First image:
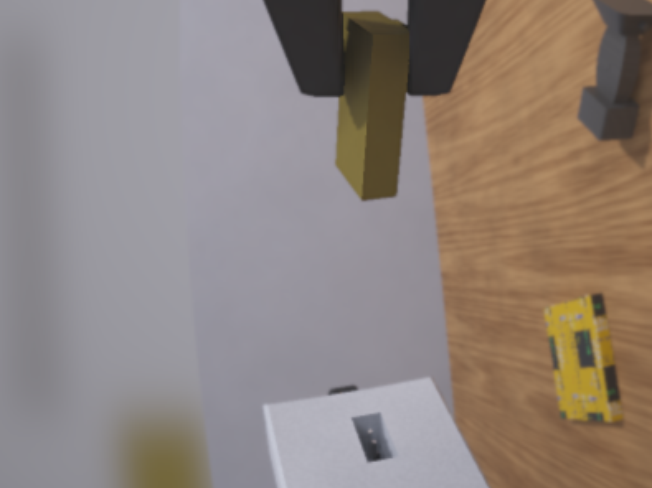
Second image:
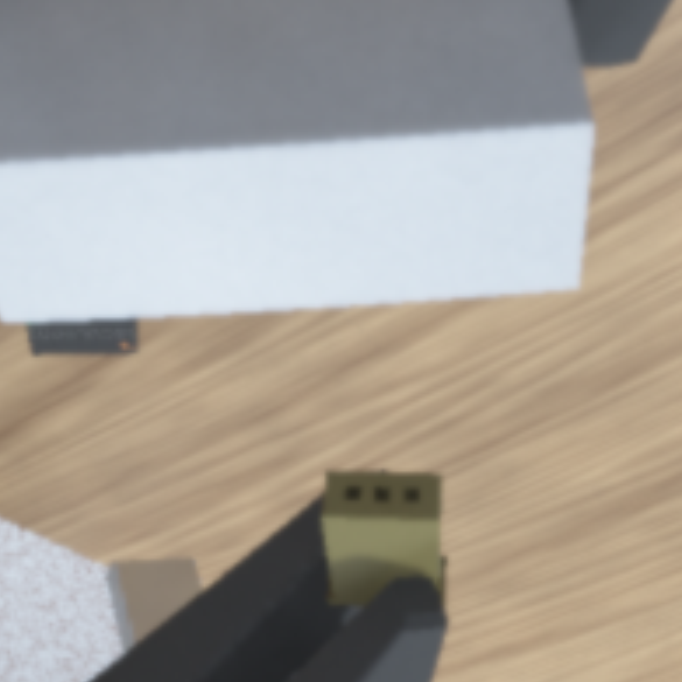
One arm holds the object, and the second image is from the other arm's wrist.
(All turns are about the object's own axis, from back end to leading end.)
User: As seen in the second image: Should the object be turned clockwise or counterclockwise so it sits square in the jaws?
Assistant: counterclockwise
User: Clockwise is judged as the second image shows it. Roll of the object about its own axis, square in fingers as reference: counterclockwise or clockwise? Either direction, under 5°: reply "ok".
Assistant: clockwise
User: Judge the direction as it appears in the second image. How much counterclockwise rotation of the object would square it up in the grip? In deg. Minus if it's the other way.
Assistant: 21
